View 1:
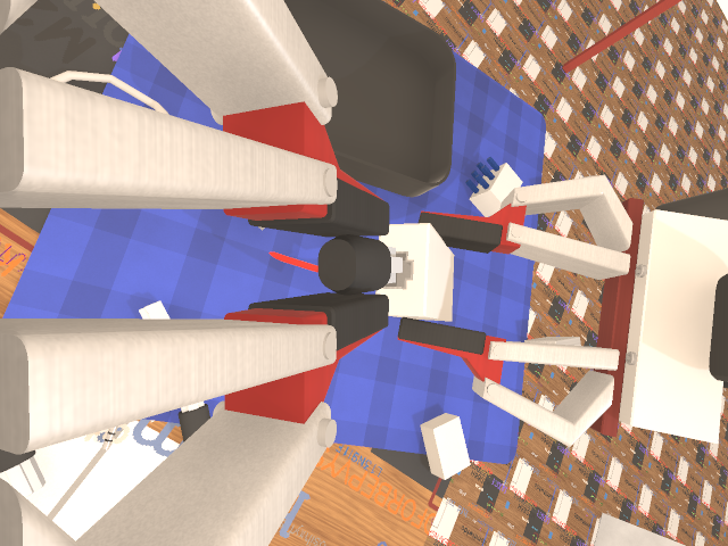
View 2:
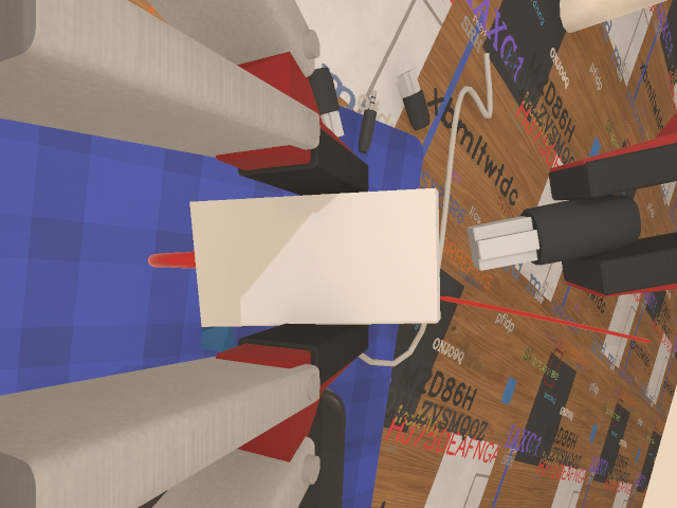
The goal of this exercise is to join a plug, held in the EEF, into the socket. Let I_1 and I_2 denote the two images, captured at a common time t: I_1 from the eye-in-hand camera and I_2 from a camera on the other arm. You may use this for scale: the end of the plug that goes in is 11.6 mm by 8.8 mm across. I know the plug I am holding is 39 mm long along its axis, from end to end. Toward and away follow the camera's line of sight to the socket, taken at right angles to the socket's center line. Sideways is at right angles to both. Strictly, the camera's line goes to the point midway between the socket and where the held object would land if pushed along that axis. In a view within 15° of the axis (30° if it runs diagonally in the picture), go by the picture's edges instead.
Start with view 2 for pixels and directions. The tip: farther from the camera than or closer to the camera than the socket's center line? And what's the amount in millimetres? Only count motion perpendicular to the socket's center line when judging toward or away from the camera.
0.2 mm closer

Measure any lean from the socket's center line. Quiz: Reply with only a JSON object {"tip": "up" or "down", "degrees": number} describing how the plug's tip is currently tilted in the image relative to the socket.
{"tip": "down", "degrees": 9}

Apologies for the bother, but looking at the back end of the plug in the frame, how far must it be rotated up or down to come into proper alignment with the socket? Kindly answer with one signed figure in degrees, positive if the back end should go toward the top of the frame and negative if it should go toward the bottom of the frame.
-9°

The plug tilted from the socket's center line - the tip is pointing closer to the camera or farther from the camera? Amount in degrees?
1 degree farther

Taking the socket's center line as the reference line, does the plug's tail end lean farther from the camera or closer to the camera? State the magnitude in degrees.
1 degree closer
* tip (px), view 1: [386, 265]
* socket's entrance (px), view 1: [395, 269]
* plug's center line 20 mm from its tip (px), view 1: [365, 265]
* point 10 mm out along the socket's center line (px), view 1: [387, 265]
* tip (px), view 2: [473, 248]
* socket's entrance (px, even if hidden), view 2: [432, 249]
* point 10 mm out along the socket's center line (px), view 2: [469, 248]
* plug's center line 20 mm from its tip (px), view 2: [548, 233]
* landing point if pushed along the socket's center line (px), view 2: [432, 250]
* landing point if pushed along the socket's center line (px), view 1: [395, 269]
